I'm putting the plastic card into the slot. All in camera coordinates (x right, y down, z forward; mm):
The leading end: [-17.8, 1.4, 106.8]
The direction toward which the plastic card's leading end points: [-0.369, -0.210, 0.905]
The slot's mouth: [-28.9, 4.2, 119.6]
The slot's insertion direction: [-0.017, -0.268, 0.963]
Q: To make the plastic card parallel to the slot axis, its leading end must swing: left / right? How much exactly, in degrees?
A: 21° right

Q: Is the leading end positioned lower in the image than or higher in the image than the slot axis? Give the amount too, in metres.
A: 0.006 m higher

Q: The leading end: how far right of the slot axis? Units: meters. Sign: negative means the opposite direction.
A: 0.011

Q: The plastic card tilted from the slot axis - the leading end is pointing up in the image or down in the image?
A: Down
